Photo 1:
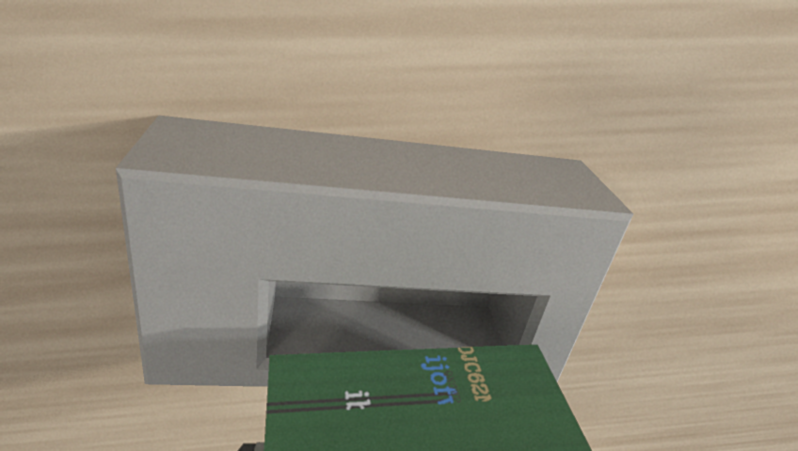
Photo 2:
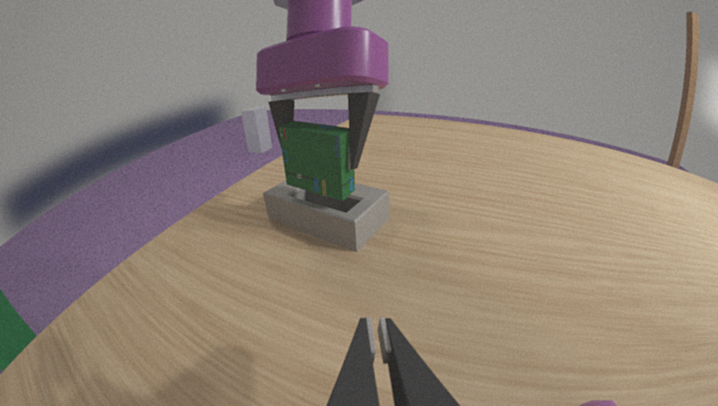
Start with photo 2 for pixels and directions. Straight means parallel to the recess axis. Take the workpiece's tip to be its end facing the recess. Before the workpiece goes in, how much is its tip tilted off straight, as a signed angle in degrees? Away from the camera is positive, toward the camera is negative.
+3°

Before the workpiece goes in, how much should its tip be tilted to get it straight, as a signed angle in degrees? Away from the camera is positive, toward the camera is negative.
-3°

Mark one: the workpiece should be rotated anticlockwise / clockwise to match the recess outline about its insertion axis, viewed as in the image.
clockwise

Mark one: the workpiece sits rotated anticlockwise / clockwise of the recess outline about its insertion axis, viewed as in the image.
anticlockwise

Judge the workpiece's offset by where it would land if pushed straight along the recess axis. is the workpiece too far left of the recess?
yes

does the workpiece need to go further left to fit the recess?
no

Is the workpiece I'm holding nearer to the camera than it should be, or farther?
It's nearer than it should be.

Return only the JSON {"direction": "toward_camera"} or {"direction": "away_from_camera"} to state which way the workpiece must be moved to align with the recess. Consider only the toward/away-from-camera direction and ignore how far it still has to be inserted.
{"direction": "away_from_camera"}

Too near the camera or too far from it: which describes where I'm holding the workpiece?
Too near the camera.
